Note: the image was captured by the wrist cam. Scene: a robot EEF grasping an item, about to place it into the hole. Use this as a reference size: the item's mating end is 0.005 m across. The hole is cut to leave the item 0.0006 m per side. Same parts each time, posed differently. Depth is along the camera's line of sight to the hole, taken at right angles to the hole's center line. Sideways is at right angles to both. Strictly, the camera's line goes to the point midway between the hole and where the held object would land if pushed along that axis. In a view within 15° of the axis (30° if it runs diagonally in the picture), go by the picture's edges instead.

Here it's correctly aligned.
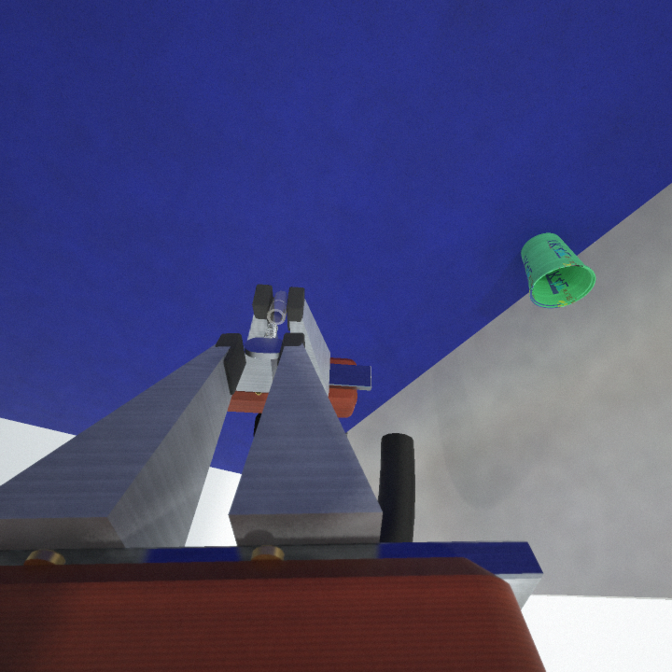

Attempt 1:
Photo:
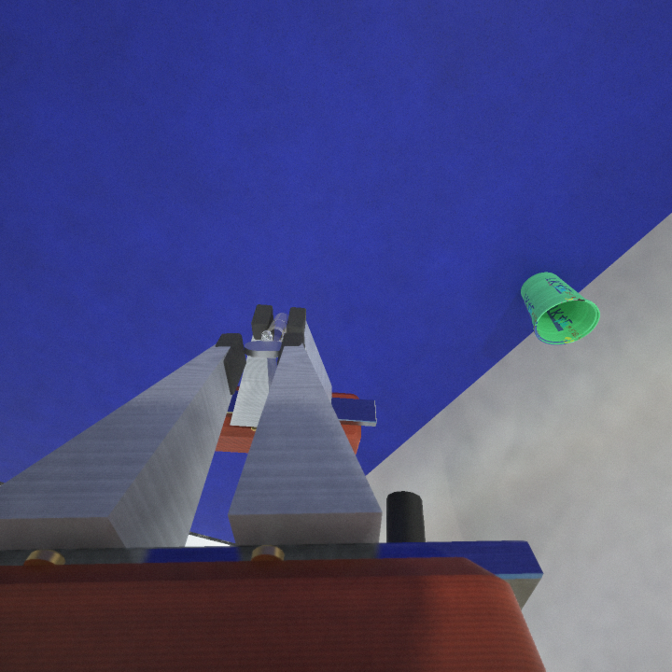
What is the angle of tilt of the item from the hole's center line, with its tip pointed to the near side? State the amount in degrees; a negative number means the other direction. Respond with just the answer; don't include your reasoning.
-6
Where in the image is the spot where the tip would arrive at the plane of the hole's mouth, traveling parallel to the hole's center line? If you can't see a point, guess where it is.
(267, 334)

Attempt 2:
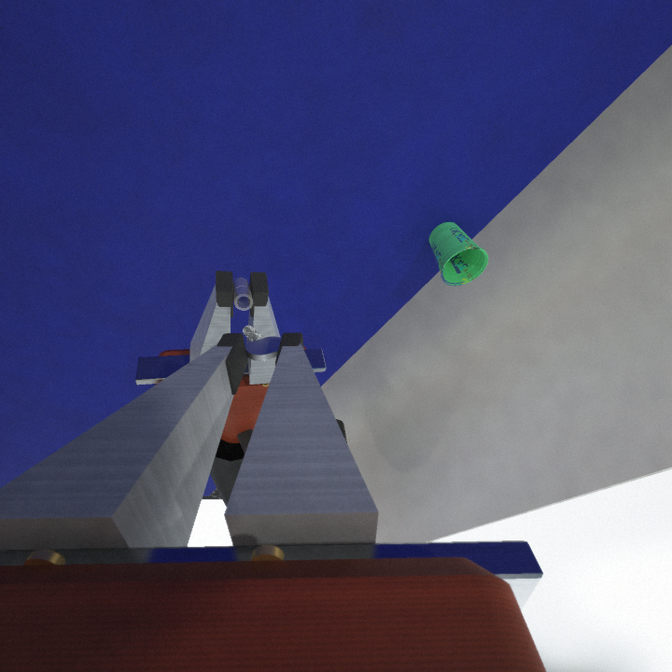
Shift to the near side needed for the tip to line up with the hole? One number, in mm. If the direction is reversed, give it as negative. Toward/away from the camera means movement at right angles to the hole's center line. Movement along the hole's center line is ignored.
6
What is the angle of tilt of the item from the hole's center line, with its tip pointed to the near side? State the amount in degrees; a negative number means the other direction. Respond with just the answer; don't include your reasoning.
2
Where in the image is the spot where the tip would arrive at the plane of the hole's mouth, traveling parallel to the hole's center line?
(244, 313)

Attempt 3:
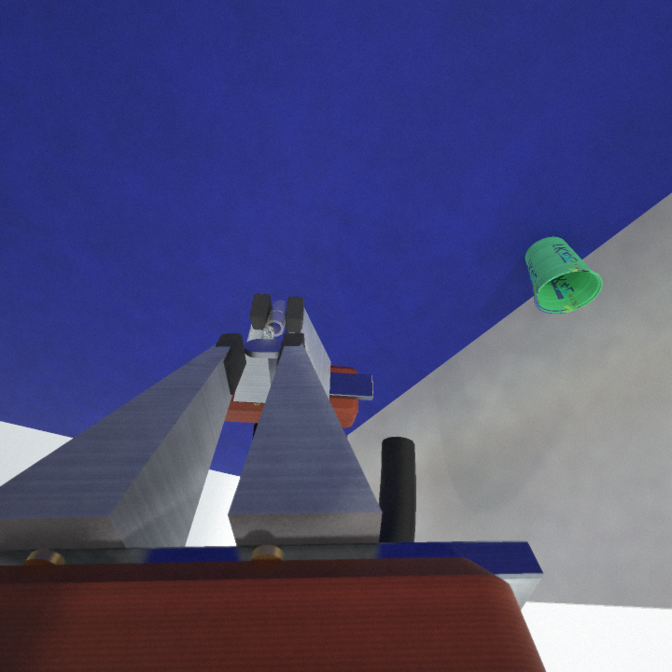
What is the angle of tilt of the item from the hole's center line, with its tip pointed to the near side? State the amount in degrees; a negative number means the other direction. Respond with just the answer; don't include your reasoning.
-7
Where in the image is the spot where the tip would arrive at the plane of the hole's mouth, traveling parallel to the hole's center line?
(269, 328)

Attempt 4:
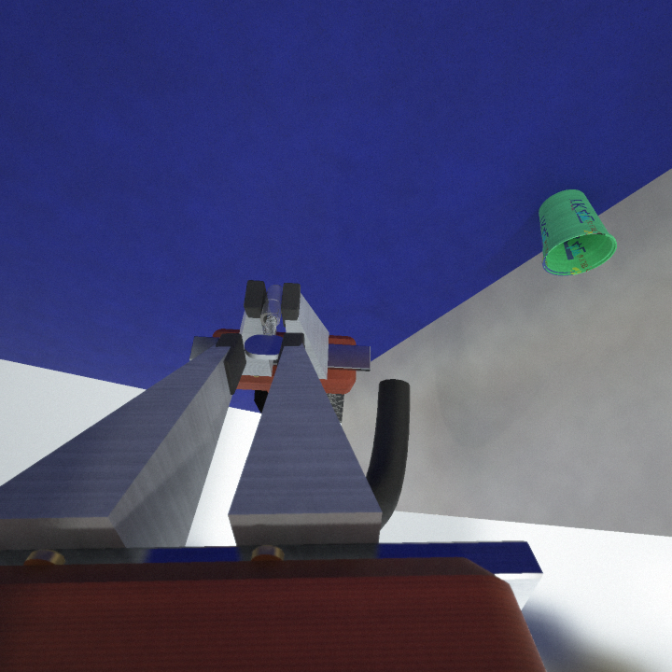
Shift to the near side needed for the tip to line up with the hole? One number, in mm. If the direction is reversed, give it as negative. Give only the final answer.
-1
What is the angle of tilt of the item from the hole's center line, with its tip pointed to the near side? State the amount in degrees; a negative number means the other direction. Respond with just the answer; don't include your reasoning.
-1
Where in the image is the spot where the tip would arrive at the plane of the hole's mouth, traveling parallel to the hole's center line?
(272, 319)

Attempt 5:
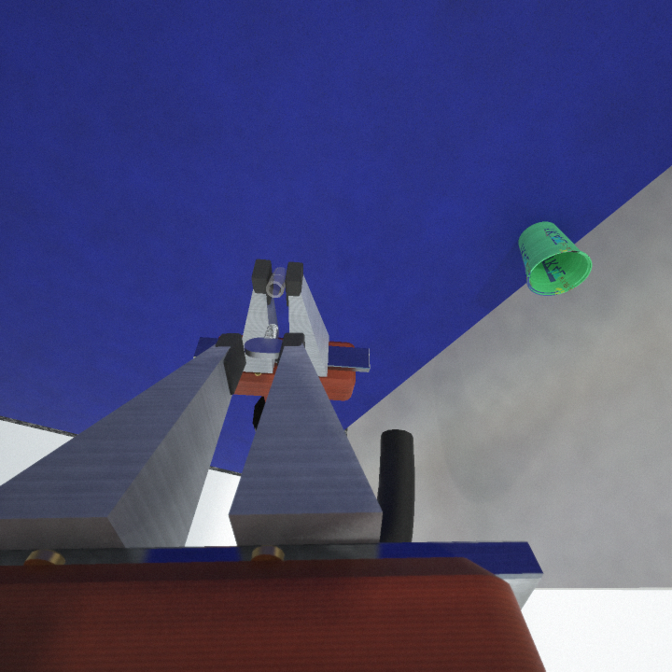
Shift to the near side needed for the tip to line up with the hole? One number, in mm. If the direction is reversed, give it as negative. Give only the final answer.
10
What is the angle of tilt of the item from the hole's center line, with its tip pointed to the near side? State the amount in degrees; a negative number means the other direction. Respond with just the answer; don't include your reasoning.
-1
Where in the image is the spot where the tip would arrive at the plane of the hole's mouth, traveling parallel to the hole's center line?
(278, 310)
